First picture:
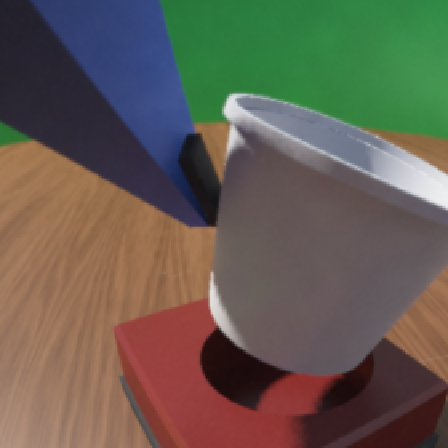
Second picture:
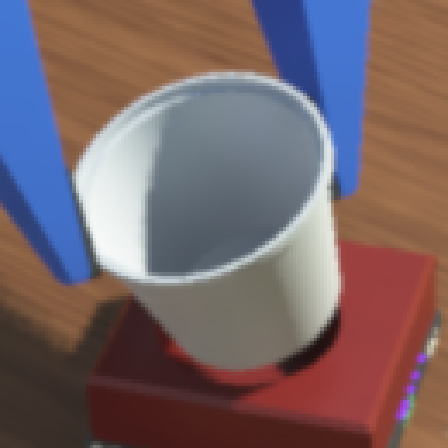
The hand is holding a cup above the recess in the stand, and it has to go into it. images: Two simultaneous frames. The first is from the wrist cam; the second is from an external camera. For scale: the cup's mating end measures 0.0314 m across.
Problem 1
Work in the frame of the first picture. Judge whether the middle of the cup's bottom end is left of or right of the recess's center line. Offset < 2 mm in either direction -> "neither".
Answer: neither
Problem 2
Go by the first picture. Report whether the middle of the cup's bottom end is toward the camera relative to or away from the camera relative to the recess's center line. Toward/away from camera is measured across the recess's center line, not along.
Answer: Away
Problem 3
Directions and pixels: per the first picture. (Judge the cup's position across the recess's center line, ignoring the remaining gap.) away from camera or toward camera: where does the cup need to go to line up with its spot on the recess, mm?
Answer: toward camera, 2.3 mm
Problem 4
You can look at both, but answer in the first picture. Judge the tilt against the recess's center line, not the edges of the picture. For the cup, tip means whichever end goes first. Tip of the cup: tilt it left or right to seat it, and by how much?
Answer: Right by 17°
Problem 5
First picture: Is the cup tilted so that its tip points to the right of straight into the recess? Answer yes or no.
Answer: no
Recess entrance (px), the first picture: (287, 353)
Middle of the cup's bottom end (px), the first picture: (290, 316)
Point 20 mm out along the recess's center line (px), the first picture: (293, 257)
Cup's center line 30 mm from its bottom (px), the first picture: (358, 169)
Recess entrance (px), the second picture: (248, 320)
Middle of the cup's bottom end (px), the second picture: (254, 298)
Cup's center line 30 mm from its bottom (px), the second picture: (205, 190)
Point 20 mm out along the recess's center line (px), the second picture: (244, 234)
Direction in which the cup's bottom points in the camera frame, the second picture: [0.27, 0.56, 0.78]
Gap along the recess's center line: 6.9 mm
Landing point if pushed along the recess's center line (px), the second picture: (255, 327)
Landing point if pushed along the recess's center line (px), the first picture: (289, 346)
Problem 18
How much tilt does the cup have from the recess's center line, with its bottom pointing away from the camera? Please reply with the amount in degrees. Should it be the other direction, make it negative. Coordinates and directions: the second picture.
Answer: 9
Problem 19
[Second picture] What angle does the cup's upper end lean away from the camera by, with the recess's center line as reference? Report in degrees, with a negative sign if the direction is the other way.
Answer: -9
